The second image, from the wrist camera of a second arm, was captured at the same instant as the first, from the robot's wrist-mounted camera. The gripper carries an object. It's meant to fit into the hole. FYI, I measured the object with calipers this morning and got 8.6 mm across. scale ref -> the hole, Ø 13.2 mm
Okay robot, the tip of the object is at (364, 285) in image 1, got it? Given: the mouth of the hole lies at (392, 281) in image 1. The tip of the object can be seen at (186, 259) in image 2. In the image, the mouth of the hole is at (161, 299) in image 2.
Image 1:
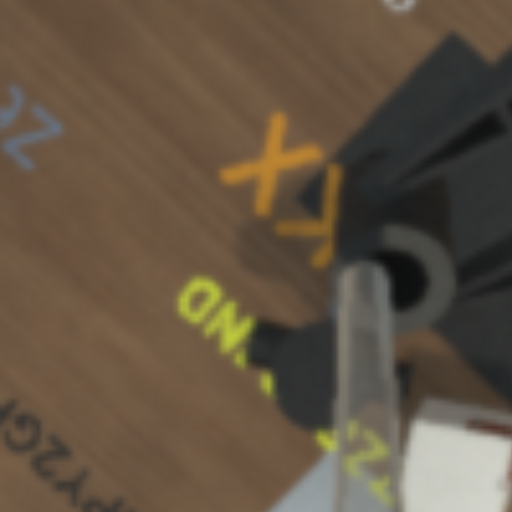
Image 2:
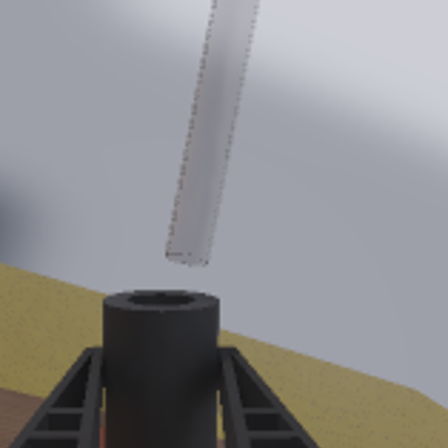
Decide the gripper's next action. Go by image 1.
Swing the object's tail end 12 degrees to the far side, pivoting on its leading end. Move the object 5.0 mm right and 3.1 mm to the far side. Then slide it straight in.
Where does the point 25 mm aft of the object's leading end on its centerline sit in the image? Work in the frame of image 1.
(365, 329)
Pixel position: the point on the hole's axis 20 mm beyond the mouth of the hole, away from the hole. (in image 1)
(392, 336)
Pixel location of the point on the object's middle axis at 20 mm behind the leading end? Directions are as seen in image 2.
(206, 157)
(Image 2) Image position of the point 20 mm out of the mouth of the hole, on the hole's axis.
(161, 194)
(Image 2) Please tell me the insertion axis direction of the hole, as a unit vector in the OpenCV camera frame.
[0.00, 0.96, 0.27]
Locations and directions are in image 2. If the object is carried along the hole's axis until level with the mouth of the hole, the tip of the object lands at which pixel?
(186, 296)
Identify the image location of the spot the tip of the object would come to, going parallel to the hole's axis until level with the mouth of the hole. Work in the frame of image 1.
(364, 266)
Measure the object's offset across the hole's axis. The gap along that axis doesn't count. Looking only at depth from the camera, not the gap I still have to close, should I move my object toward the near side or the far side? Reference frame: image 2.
Toward the near side.
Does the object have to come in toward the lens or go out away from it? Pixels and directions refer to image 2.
in
